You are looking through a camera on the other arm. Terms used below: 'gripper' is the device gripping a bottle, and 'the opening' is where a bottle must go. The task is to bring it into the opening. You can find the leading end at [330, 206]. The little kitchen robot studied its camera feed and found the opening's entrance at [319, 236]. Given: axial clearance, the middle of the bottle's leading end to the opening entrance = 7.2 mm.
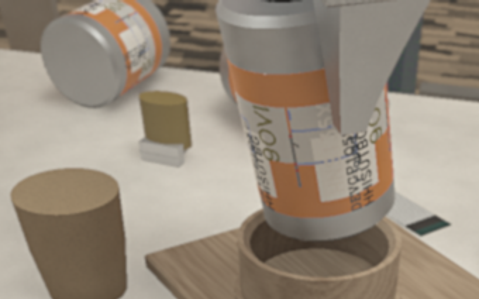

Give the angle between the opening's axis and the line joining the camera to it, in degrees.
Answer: 61.1
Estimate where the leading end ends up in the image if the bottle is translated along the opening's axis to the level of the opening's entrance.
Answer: [329, 226]
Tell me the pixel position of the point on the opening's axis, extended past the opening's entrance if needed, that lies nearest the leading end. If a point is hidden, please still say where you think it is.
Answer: [320, 215]
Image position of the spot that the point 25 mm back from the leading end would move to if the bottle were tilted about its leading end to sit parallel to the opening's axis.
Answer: [332, 130]
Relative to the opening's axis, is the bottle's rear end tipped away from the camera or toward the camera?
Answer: toward
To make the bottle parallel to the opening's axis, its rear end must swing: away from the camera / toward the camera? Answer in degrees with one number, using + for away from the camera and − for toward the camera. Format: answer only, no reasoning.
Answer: +4.5
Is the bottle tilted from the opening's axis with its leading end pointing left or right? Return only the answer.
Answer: right
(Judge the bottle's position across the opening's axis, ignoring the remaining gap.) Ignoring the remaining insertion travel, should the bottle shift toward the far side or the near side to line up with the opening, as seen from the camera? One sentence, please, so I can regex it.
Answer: It should shift toward the near side.
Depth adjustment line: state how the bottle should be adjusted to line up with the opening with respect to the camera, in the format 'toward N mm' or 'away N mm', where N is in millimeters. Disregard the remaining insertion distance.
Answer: toward 6 mm
